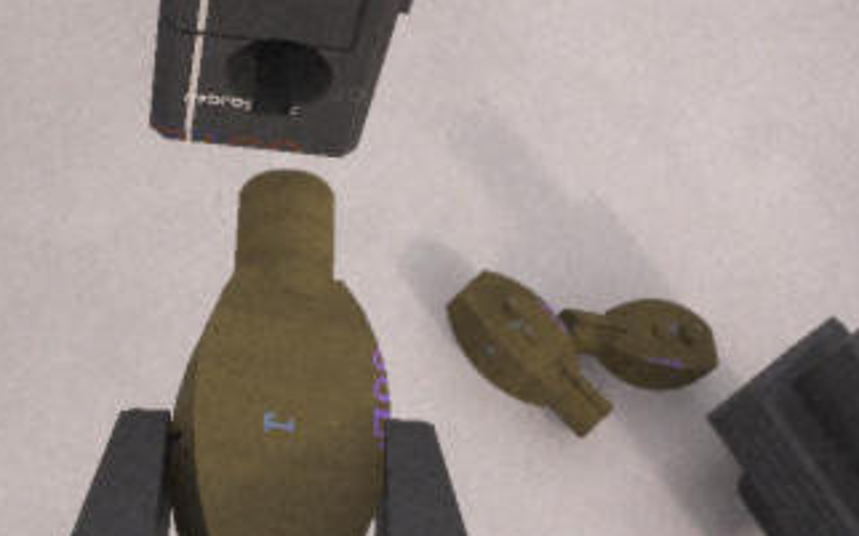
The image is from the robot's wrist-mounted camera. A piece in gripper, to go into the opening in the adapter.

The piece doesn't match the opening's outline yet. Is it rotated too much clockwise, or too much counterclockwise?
It's rotated too much clockwise.
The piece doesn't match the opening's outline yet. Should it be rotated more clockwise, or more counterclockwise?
It should be rotated more counterclockwise.
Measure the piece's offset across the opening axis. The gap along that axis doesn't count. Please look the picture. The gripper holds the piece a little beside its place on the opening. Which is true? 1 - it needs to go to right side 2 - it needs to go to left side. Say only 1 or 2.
2
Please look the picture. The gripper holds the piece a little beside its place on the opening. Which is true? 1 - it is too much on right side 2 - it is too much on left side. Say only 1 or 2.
1
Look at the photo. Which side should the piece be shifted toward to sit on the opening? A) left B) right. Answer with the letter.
A
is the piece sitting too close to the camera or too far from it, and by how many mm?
too far from the camera, 1.7 mm
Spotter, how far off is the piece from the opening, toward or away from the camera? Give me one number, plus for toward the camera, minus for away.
-1.7 mm
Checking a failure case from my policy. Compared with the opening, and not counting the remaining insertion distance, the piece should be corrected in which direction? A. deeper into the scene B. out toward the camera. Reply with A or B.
B
